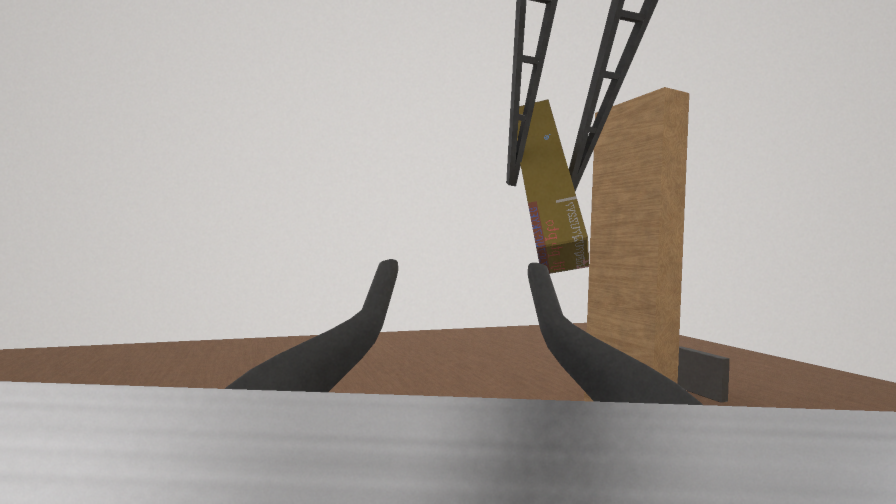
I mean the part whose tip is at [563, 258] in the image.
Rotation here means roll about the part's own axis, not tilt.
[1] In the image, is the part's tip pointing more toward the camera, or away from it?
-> toward
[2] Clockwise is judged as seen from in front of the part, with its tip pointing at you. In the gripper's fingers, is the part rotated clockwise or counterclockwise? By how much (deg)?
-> counterclockwise, 26.4°
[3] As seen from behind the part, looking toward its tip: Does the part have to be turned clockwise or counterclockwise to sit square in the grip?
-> counterclockwise
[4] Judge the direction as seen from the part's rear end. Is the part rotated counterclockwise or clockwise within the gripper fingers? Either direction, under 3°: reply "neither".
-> clockwise
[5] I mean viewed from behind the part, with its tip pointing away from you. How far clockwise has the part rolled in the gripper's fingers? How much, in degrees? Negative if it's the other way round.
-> +26.4
